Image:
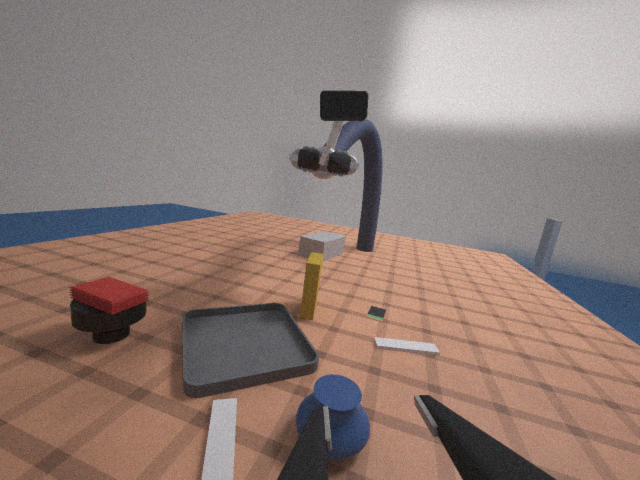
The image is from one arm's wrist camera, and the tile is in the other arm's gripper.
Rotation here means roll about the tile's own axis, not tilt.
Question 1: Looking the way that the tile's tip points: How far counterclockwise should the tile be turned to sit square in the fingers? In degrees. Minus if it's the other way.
-16.9

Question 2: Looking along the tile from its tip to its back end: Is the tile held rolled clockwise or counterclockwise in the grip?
Clockwise

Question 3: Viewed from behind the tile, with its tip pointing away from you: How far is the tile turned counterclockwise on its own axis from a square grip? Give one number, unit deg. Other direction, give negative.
16.9

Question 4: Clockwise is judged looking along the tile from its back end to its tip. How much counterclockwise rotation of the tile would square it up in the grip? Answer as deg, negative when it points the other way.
-16.9
